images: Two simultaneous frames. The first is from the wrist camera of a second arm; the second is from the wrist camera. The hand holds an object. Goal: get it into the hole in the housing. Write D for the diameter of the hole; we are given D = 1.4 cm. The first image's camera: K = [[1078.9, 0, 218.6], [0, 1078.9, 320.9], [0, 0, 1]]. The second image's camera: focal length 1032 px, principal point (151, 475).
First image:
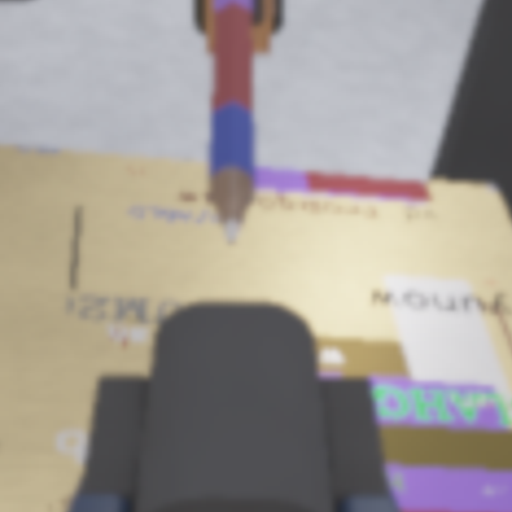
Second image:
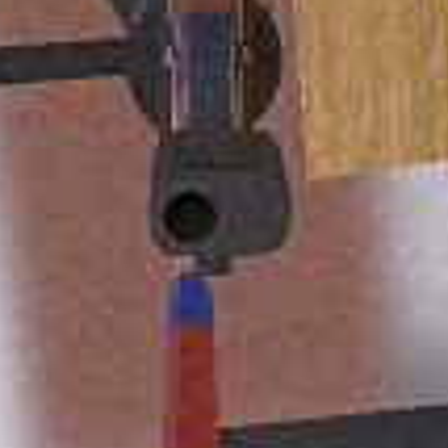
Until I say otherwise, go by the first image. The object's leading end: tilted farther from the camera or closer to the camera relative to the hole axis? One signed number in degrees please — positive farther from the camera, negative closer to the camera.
0
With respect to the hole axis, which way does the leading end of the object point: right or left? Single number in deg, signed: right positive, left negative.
0
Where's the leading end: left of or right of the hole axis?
Left
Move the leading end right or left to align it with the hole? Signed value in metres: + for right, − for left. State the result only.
+0.001
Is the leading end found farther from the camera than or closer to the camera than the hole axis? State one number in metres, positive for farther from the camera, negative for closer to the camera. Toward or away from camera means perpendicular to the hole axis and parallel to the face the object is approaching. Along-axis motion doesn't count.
0.000
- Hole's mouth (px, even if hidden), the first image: (236, 357)
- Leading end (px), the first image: (231, 243)
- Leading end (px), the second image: (190, 259)
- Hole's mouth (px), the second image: (190, 217)
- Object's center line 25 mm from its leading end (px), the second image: (190, 306)
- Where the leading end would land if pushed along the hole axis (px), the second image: (190, 214)
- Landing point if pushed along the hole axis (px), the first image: (230, 357)
